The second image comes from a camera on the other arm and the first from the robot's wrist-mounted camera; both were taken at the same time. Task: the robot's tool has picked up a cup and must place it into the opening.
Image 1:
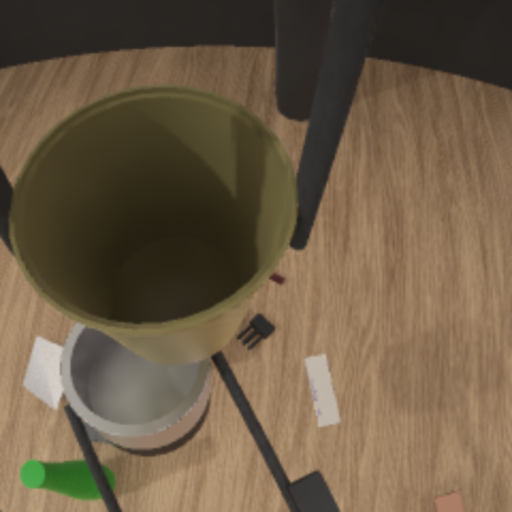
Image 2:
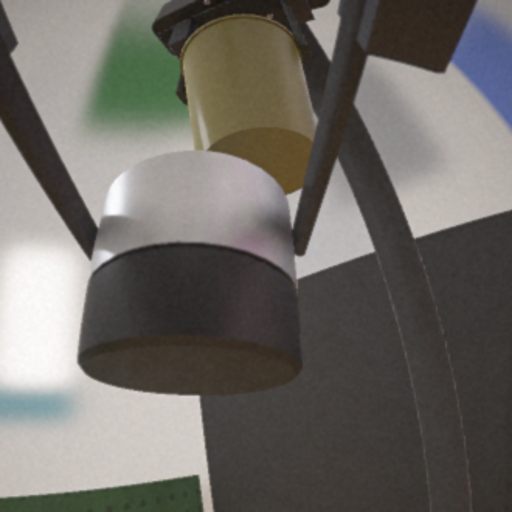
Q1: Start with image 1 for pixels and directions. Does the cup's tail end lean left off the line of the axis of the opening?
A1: yes
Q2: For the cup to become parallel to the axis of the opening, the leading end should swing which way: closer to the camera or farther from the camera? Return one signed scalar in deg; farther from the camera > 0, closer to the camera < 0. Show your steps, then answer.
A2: If it were straight, the cup would be seen about 28° from end-on
It's seen about 18° from end-on
Its tail end leans 28 - 18 = 10° closer to the camera, so its leading end points farther from the camera
Answer: -10
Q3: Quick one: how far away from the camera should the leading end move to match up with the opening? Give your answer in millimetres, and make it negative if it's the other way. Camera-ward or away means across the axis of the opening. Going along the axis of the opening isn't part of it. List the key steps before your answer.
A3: Image 1: leading end at (176,297), opening at (133,360)
Image 2: leading end at (260,168), opening at (196,218)
Let g be the gap along the axis, d the offset away from image 1's camera, and s the offset to the right in image 1
s ≈ 21.9 mm
In image 1 it looks 14.1 mm out along the axis: 0.37 g + 0.92 d - 0.14 s = 14.1
In image 2 it looks 22.1 mm out along the axis: 0.78 g - 0.6 d + 0.18 s = 22.1
Solving: g = 28.7 mm, d = 7.1 mm
Answer: -7.1
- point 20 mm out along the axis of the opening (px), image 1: (125,341)
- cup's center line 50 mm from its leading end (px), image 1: (161,240)
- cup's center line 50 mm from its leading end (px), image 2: (246,90)
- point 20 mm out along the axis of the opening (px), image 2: (199,177)
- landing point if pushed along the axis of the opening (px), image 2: (263,224)
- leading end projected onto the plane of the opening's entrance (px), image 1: (181,329)
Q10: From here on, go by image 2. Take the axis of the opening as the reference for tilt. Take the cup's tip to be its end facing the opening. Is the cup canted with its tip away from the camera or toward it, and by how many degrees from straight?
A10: Tip away from the camera, 9°
